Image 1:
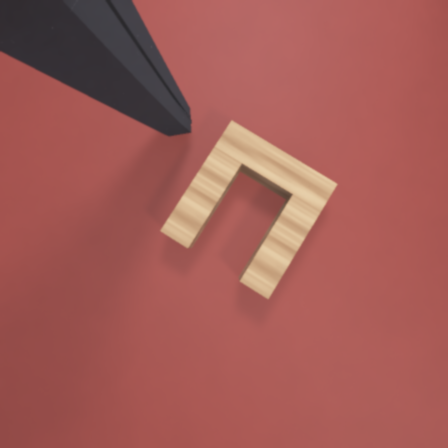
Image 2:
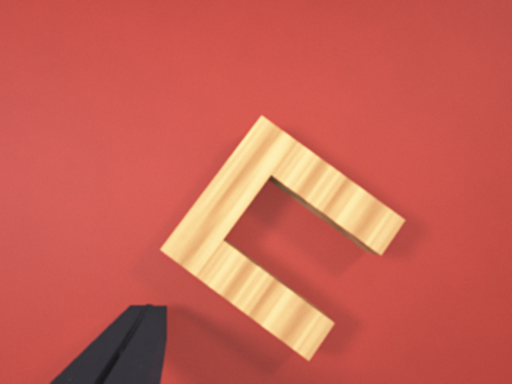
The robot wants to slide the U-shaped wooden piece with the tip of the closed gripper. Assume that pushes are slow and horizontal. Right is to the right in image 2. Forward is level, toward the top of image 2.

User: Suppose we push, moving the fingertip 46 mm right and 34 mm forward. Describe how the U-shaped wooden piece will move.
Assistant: It slides along with almost no turn.
